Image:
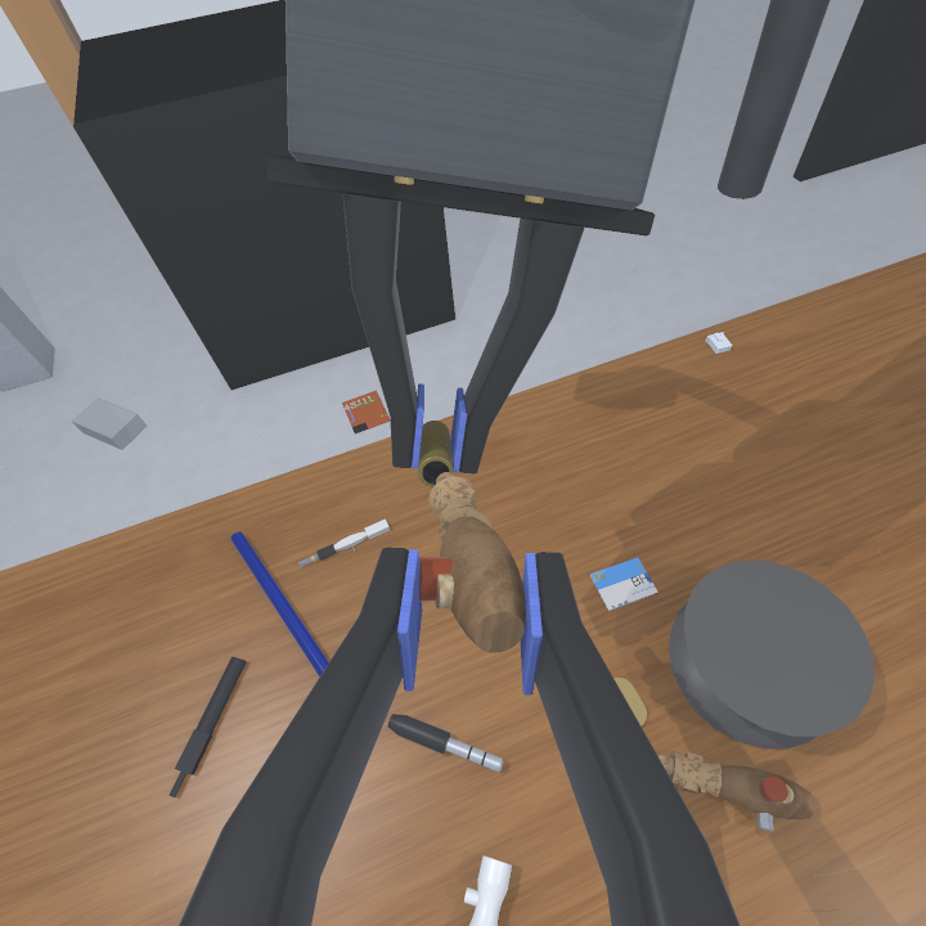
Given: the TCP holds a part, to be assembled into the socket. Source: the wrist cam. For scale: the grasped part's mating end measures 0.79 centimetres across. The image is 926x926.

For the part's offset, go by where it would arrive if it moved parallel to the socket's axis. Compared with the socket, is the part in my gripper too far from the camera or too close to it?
It's too far from the camera.
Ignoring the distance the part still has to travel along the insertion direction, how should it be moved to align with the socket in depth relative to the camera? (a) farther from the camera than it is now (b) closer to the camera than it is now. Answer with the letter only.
b
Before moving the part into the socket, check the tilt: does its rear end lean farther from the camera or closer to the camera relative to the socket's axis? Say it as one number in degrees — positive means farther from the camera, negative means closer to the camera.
-3
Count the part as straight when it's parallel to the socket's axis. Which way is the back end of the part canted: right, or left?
It's canted right.
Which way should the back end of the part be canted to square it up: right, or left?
It should be canted left.
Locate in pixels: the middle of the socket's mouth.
(435, 473)
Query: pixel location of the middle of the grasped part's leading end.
(447, 482)
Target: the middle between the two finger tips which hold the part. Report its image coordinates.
(471, 582)
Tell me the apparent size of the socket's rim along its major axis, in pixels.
27
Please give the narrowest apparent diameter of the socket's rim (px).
24
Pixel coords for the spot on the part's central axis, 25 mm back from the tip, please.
(460, 520)
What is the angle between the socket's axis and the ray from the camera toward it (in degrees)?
29
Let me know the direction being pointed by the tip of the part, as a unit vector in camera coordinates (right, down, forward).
[-0.18, -0.41, 0.89]
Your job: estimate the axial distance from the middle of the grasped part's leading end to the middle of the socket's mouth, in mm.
4.6
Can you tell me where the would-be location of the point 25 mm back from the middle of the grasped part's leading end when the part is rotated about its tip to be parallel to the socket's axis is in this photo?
(450, 525)
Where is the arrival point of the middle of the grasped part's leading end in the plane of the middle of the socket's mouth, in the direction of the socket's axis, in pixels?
(446, 475)
